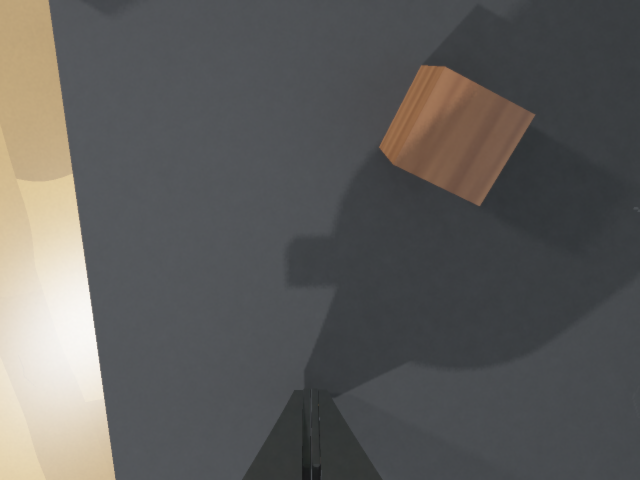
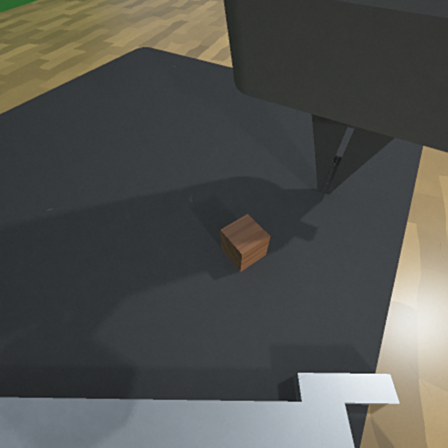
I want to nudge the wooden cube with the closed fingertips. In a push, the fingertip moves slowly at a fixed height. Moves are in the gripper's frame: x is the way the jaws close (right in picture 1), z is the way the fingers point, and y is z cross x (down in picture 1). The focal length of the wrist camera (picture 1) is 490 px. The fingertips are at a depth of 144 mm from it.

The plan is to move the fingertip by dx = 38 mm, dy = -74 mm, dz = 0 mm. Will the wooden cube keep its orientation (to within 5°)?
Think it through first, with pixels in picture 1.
The push goes from [310, 401] to [466, 146].
In picture 1, it goes mostly up.
The center of mass is at [449, 132]. Projected to the push's height, it's at [441, 128].
The push's line passes right of the center of mass.
Pushing up, right of the center of mass, turns it counterclockwise.
Answer: No.
